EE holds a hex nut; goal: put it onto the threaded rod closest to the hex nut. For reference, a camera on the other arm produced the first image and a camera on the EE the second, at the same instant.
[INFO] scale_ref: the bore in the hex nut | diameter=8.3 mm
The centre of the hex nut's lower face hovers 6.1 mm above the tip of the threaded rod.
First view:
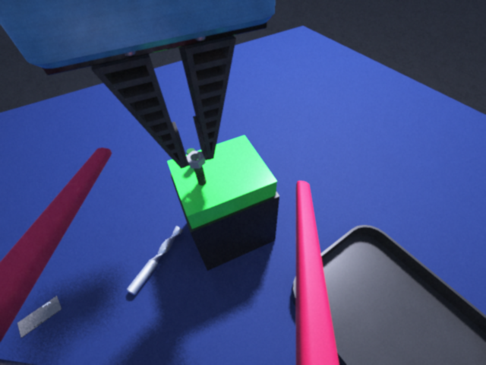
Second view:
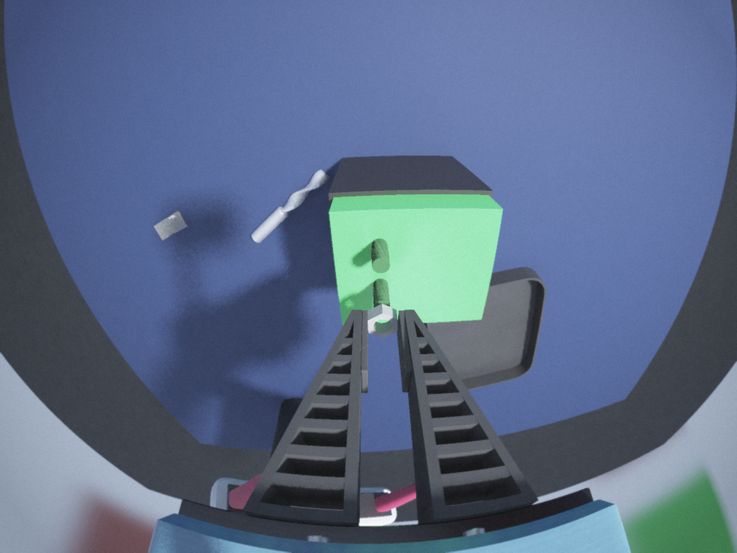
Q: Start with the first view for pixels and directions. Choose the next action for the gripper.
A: It's lined up and straight, so slide it straight on.
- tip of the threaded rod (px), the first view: (198, 167)
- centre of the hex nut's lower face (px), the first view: (196, 162)
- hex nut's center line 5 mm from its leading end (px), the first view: (195, 158)
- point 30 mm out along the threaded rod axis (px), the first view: (190, 140)
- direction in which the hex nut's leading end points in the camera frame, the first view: [0.05, 0.63, 0.77]
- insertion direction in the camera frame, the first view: [0.05, 0.63, 0.77]
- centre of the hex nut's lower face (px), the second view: (382, 316)
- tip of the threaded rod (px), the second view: (381, 307)
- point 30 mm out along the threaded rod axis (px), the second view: (384, 355)
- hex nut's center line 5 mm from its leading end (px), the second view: (382, 323)
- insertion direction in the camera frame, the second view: [0.00, -0.55, 0.83]
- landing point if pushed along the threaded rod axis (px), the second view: (381, 307)
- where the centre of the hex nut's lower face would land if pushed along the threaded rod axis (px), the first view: (198, 167)
